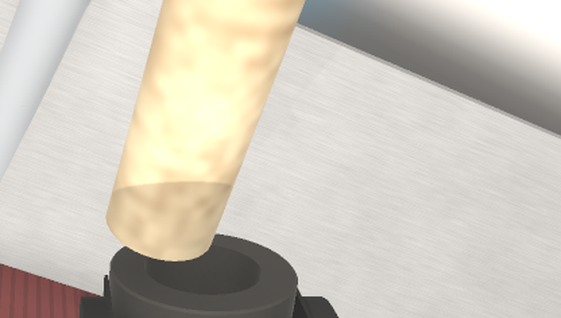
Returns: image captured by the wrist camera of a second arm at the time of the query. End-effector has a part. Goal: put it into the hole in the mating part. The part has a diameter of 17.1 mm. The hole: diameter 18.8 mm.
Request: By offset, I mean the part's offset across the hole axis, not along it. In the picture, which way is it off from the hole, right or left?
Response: left

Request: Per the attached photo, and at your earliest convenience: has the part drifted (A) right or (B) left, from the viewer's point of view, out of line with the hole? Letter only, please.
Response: B

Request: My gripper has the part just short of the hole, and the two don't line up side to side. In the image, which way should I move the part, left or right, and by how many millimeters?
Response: Right, 7.4 mm

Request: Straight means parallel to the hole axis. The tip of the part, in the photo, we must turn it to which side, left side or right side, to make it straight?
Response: right

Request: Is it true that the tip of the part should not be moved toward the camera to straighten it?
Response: No

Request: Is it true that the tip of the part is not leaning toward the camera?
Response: Yes

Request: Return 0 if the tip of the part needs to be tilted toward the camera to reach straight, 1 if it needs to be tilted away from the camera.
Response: 0
